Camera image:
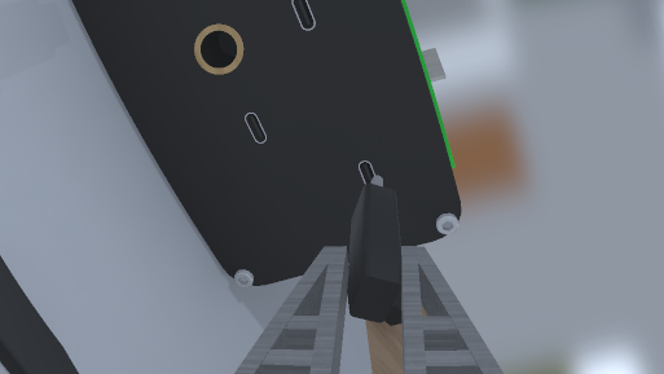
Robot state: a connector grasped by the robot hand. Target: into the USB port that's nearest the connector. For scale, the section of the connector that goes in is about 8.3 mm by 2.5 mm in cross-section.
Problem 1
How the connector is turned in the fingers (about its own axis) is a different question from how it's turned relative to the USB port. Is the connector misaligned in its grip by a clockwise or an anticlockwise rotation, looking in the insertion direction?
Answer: Clockwise

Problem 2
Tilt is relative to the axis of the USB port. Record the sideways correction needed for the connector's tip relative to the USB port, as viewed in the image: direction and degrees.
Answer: Right, 2°

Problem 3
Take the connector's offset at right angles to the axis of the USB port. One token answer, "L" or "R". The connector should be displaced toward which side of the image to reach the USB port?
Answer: L

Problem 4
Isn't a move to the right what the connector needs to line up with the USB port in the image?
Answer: No

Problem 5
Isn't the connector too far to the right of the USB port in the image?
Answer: Yes

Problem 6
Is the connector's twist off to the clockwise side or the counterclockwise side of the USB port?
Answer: clockwise

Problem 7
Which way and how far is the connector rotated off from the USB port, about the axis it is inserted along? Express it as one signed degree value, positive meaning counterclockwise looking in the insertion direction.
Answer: -38°

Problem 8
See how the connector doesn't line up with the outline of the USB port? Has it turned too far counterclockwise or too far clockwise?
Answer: clockwise

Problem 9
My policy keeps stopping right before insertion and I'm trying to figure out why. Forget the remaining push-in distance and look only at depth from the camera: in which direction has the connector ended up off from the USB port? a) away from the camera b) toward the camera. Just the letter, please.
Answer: b

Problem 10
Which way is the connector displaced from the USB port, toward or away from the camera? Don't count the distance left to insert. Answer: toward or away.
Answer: toward

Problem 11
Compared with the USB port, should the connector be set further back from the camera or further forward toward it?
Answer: Further back
